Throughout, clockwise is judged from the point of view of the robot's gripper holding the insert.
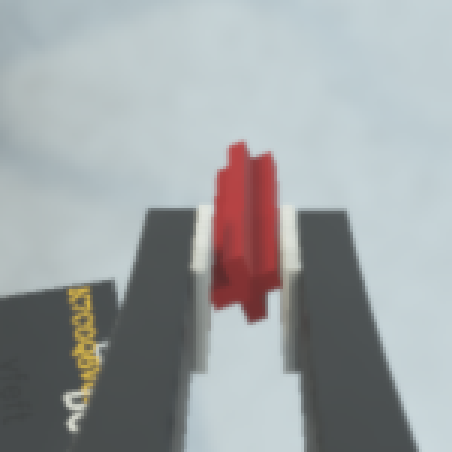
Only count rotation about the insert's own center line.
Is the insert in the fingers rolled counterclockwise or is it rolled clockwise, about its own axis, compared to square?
Counterclockwise
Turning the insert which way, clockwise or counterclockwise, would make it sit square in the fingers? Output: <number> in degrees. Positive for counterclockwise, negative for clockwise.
-21
